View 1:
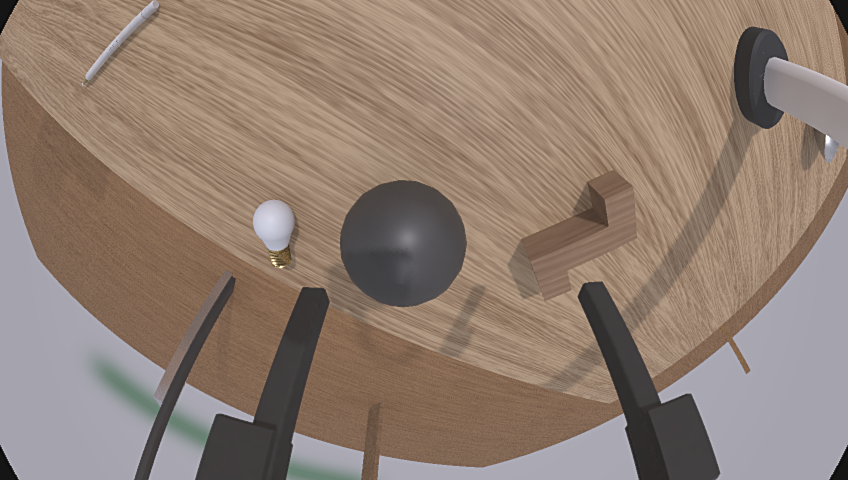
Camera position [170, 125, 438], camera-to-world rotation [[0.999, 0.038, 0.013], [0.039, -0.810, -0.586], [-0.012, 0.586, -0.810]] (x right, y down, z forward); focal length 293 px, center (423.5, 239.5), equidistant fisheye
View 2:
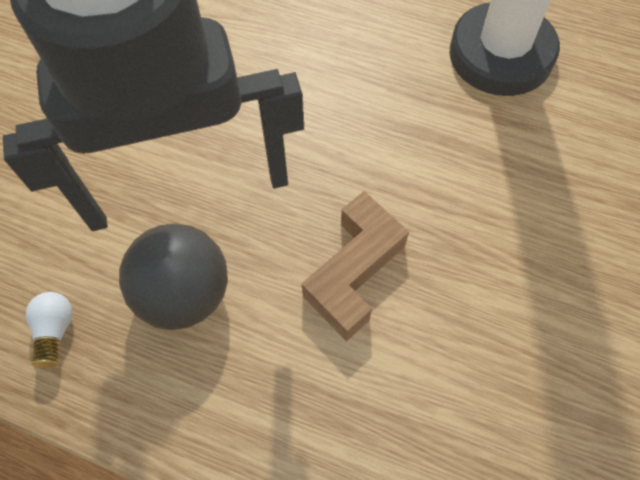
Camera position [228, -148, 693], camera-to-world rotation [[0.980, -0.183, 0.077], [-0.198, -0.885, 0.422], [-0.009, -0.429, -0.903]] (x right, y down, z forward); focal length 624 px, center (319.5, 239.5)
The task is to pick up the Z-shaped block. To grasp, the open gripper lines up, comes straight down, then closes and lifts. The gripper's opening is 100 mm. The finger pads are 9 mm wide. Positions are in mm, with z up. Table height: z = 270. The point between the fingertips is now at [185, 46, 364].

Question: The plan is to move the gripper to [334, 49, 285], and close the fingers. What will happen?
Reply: It's held firmly, and lifts cleanly.

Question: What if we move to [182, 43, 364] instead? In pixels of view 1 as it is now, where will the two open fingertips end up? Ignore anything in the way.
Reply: [323, 301] and [571, 296]

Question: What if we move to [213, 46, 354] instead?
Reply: [403, 282] and [621, 273]
